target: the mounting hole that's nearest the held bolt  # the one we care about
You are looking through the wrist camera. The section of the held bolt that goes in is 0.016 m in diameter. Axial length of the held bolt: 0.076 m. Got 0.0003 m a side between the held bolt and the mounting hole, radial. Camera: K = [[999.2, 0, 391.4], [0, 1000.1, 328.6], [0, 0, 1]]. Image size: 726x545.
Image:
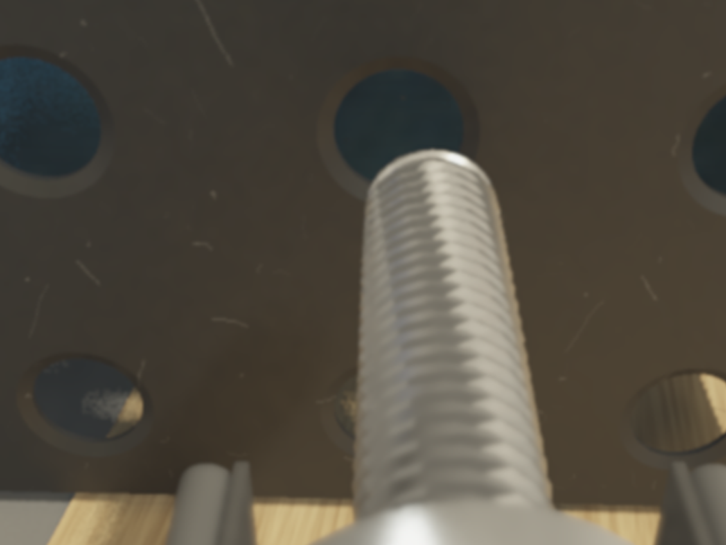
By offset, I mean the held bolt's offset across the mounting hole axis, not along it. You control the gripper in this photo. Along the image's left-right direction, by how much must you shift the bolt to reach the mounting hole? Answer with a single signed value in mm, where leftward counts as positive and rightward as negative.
+3.6 mm
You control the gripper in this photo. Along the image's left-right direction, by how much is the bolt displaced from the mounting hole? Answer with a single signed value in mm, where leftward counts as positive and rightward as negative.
-3.6 mm
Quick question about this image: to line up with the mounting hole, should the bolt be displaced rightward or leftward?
It should be displaced leftward.
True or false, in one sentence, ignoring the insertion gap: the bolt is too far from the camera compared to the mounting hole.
True, it is too far from the camera.
